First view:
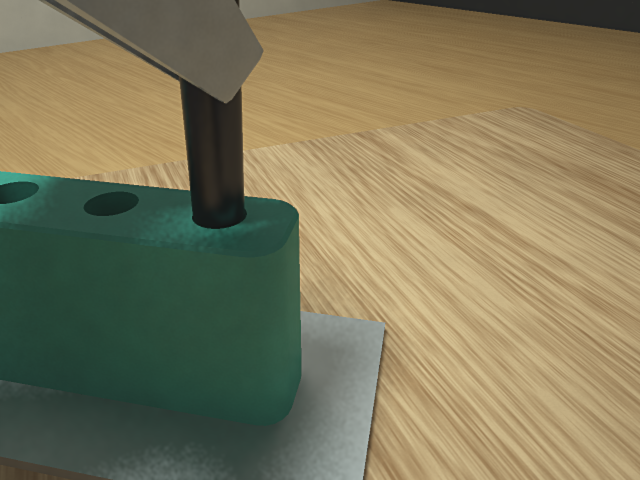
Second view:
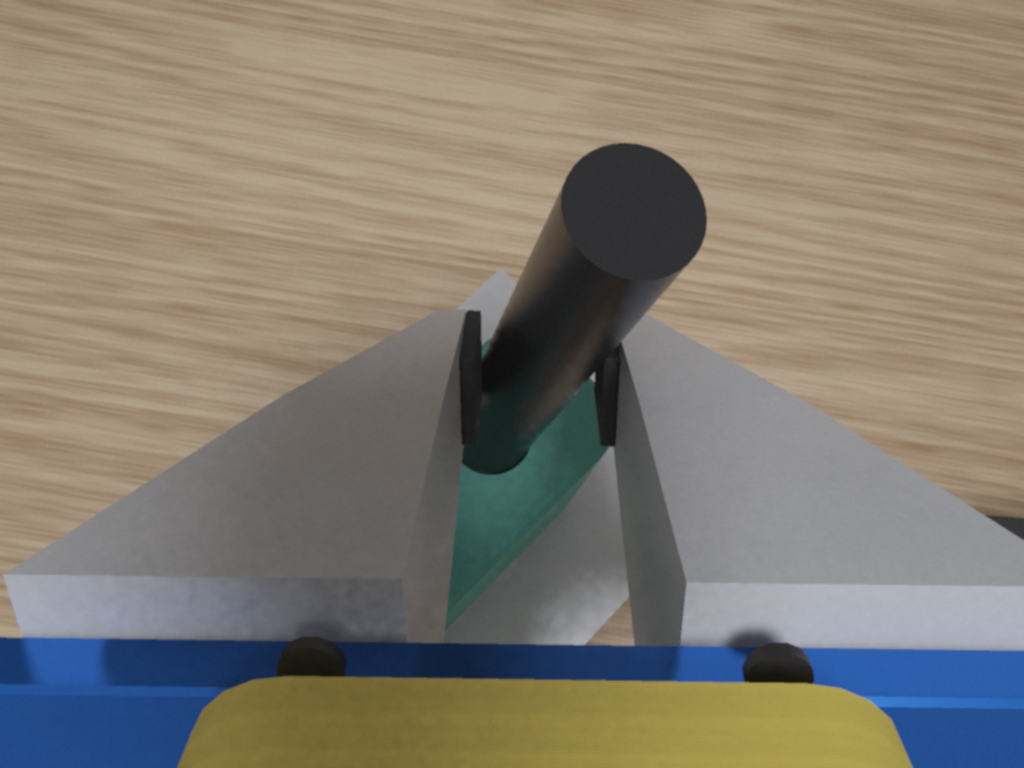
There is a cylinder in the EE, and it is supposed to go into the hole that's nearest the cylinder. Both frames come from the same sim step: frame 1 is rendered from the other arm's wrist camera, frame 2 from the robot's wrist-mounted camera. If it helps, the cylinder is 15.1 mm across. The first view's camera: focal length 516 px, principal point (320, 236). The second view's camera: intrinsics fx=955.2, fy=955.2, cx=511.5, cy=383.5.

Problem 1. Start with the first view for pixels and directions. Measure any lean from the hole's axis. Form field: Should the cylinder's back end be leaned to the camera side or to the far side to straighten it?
The back end should be leaned 6° to the far side.
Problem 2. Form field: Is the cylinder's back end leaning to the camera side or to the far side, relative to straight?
The back end leans 6° to the camera side.
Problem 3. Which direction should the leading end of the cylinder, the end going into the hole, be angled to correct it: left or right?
right
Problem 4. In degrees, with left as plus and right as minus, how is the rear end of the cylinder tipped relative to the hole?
-2°
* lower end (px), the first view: (218, 211)
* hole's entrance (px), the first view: (219, 215)
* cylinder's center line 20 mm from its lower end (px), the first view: (215, 150)
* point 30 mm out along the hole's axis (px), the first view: (208, 116)
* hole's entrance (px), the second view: (491, 434)
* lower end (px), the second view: (490, 433)
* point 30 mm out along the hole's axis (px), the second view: (499, 391)
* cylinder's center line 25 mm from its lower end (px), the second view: (512, 398)
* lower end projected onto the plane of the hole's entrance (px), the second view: (489, 434)
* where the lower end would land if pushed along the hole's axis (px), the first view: (219, 214)
